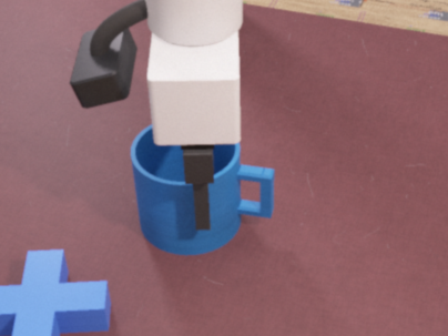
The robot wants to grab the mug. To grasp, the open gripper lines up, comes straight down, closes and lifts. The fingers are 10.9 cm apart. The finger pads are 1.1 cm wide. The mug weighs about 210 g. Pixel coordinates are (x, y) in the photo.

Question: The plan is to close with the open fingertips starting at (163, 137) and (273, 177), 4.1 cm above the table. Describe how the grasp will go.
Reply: A finger catches its edge, and pushes it aside.
